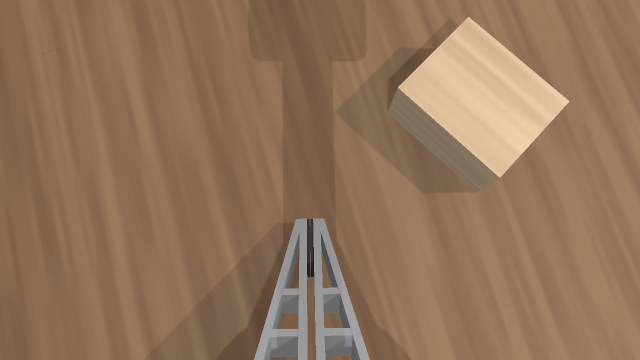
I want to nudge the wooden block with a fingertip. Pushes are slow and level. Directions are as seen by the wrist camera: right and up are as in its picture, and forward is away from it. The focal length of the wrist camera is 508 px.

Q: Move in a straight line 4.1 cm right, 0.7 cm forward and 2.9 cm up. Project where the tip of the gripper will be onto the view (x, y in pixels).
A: [441, 132]

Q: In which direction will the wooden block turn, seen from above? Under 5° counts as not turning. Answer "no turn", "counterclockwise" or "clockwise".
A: no turn
